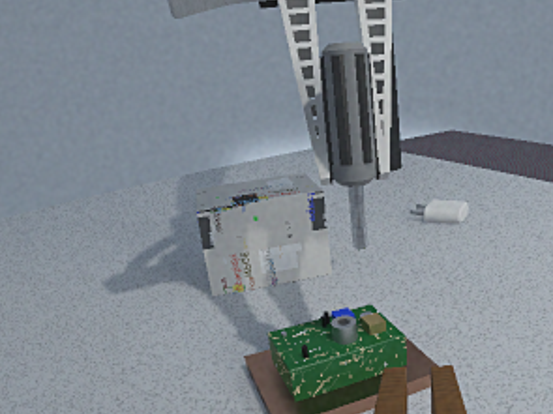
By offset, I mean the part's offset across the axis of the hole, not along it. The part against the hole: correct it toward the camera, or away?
away

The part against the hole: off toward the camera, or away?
toward the camera

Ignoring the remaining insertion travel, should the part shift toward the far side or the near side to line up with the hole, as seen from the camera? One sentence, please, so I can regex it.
It should shift toward the far side.

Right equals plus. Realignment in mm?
-11.6 mm
